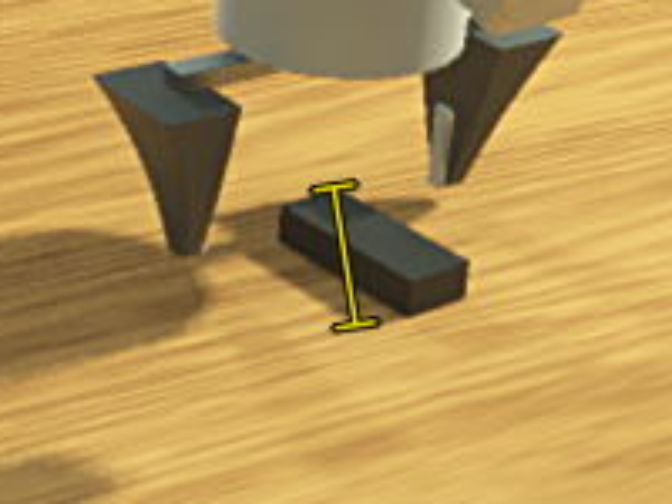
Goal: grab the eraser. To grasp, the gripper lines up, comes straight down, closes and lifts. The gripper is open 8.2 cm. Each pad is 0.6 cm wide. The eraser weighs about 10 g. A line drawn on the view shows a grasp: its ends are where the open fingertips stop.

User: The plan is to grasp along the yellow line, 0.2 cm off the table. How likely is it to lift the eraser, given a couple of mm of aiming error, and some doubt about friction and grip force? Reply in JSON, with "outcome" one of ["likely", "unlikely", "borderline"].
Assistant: {"outcome": "likely"}
